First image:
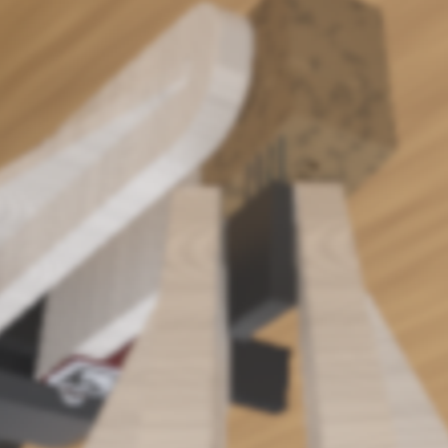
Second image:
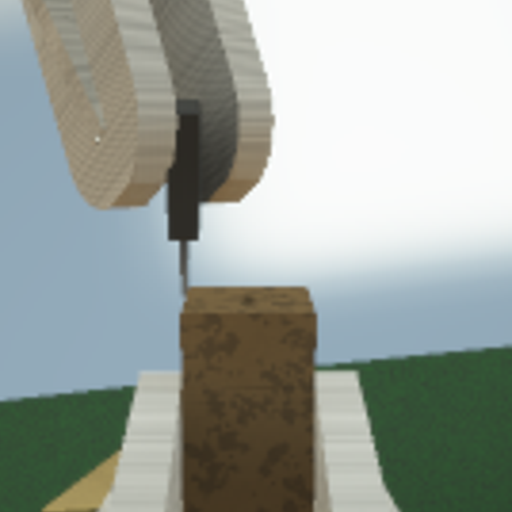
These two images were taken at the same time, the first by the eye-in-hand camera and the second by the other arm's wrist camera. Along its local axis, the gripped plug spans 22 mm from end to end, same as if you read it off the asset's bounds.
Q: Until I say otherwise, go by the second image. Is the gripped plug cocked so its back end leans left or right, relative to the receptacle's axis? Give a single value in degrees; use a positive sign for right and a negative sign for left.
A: 0
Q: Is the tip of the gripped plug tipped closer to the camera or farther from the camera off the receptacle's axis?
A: farther
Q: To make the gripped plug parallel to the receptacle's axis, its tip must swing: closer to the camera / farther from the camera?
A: closer
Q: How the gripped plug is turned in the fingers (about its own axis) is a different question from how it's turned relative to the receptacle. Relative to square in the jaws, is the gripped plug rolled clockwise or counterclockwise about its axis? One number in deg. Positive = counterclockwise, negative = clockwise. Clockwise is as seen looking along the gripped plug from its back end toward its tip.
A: -32
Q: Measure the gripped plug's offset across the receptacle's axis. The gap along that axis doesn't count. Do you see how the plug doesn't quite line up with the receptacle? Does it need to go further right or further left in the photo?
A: It needs to go further right.
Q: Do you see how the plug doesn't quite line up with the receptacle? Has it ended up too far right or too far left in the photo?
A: It's ended up too far left.
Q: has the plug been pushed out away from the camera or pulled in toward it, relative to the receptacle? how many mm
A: pushed out away from the camera, 5 mm
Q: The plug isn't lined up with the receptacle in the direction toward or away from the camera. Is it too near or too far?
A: Too far
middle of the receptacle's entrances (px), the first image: (296, 183)
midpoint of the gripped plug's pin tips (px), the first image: (263, 150)
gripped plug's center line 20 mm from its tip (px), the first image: (258, 306)
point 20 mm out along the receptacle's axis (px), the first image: (304, 325)
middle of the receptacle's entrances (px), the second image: (248, 299)
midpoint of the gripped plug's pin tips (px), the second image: (185, 287)
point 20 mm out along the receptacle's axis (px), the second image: (248, 126)
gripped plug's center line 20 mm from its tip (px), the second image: (184, 121)
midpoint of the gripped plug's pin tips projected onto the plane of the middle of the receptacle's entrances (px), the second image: (185, 294)
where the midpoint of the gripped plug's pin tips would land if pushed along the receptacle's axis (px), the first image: (263, 144)
